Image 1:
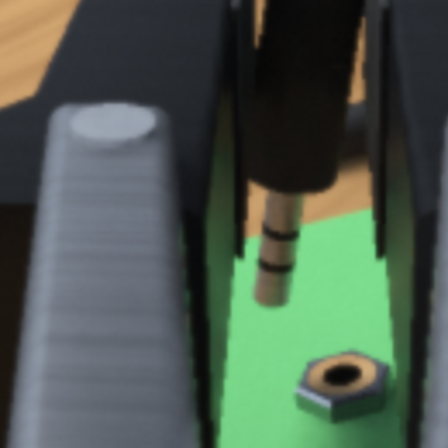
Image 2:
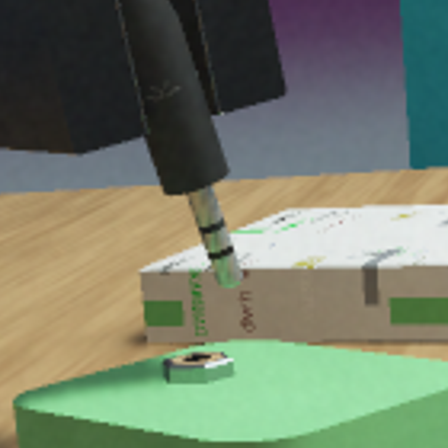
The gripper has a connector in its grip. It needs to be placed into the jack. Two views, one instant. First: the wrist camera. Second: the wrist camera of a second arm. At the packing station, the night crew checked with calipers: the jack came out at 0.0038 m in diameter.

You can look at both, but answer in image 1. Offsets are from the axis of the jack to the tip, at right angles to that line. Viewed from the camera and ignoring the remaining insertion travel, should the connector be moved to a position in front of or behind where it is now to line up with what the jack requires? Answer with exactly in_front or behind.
in_front
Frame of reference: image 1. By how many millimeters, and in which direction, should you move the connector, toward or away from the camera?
1 mm toward the camera
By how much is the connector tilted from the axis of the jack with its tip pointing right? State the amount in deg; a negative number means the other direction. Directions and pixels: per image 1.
-15
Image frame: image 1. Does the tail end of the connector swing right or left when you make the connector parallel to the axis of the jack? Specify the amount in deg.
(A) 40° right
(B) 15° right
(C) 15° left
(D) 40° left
C
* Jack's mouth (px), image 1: [342, 375]
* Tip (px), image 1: [270, 302]
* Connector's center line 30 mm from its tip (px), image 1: [313, 10]
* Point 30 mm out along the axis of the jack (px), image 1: [298, 99]
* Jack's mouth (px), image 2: [197, 358]
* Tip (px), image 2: [231, 284]
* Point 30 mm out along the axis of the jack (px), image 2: [173, 120]
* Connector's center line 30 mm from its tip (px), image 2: [154, 58]
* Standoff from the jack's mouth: 9 mm
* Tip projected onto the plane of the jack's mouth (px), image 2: [238, 352]
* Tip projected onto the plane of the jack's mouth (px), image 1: [283, 377]
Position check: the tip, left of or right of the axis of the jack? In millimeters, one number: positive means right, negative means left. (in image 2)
5
